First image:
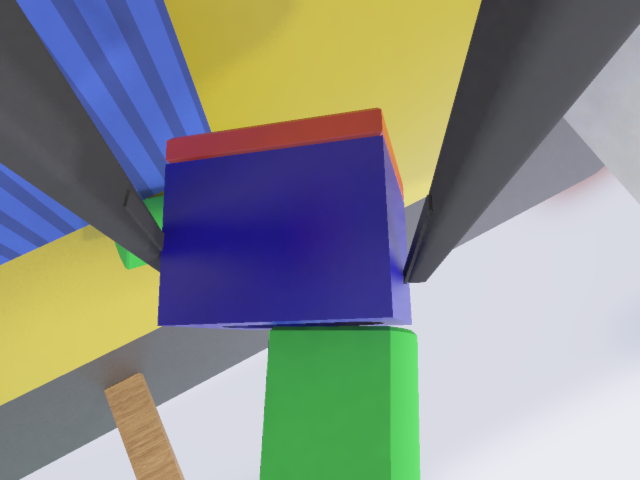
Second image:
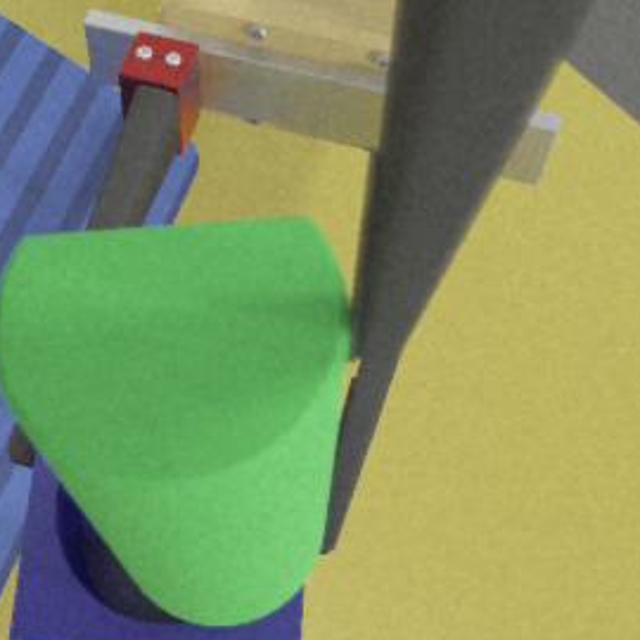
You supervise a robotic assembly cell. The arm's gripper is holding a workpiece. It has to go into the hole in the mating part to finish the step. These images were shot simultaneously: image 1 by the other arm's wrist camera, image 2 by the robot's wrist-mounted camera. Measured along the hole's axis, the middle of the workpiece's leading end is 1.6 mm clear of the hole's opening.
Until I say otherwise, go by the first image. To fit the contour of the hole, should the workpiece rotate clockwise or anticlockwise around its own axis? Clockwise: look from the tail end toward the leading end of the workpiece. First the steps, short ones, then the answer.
Across its leading end, its midline runs from (282, 330) to (410, 330)
Matched to the hole, that would run from (278, 329) to (412, 331)
So it's rolled about 8° anticlockwise
Answer: clockwise
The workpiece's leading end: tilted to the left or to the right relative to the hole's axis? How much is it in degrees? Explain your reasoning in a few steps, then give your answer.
Leading end at (342, 330)
30 mm back along its center line: (340, 446)
If it were straight, that would be at (346, 445)
The difference has a component of 7.0 px to the left
At about 3.81 px/mm, that's 7.0 / 3.81 = 1.8 mm
Its tail end leans asin(1.8 / 30) = 3° that way, so its leading end points to the right
Answer: right, 3°
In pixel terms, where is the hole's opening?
(303, 325)
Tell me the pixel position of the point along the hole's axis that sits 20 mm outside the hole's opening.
(304, 400)
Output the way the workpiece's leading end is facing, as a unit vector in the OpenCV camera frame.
[0.04, -0.96, 0.28]
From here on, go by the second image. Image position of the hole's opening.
(168, 506)
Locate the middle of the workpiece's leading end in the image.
(220, 519)
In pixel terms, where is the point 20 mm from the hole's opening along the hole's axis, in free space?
(161, 489)
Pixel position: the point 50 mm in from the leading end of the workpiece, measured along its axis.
(202, 448)
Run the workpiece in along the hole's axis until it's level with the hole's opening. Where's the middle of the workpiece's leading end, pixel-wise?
(220, 520)
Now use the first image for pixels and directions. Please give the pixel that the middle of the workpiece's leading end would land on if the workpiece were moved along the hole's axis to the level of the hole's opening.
(342, 324)
